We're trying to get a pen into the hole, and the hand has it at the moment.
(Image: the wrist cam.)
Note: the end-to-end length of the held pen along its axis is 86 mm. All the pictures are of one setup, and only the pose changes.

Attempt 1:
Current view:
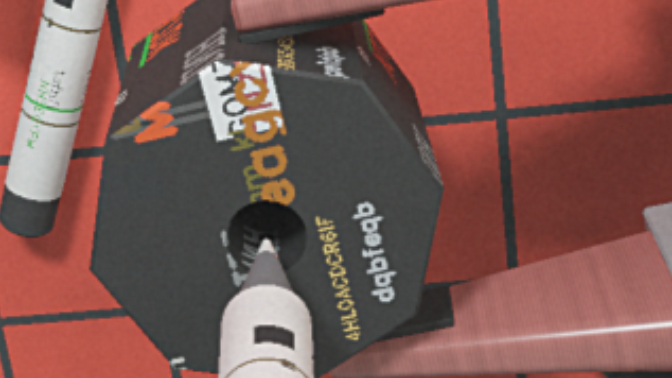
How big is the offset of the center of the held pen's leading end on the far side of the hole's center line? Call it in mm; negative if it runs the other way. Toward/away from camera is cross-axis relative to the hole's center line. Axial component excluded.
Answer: 0.0

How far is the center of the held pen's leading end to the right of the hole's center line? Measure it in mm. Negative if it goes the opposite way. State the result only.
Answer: 0.0

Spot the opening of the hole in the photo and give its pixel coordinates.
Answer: (266, 237)

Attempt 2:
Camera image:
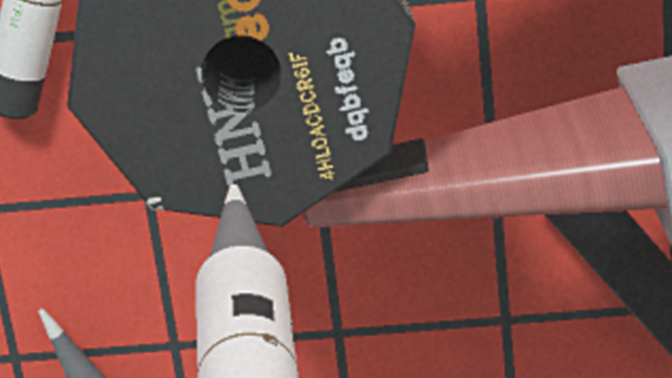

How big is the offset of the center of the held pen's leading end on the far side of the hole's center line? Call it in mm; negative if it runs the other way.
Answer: 11.5

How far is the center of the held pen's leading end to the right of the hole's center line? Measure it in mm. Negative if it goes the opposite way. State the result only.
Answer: -0.2

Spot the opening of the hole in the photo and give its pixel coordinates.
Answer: (241, 74)

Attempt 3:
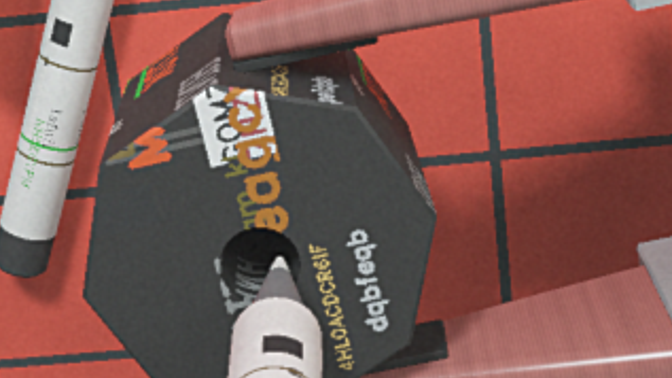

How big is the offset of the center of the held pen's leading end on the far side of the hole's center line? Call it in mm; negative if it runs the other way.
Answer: -0.8

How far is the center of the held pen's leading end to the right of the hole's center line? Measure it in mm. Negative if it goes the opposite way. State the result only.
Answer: 2.7

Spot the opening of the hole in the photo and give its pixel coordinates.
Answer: (259, 265)

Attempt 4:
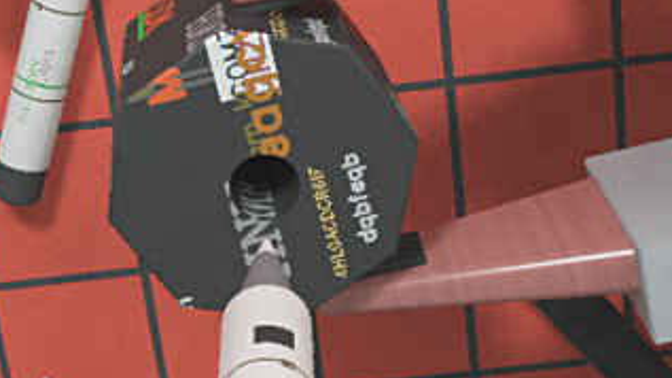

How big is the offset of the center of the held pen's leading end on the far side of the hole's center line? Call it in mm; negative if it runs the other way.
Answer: -3.9

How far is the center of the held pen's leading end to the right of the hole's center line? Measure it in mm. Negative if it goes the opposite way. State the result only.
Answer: -1.2

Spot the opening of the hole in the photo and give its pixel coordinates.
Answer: (264, 187)

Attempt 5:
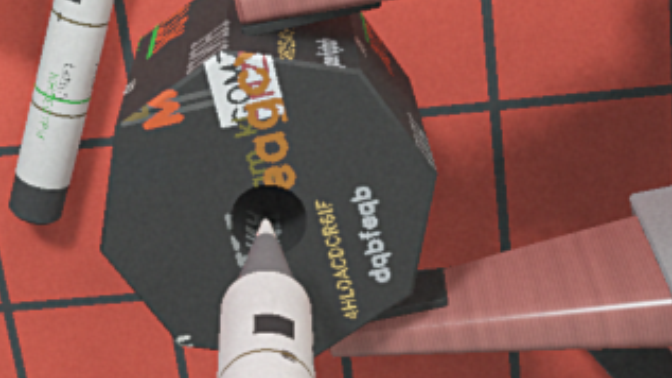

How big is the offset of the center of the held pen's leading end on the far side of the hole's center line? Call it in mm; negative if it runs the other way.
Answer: -4.6

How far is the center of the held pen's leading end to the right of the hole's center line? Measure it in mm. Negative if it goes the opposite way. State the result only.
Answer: -0.4

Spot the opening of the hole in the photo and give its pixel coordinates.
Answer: (268, 220)
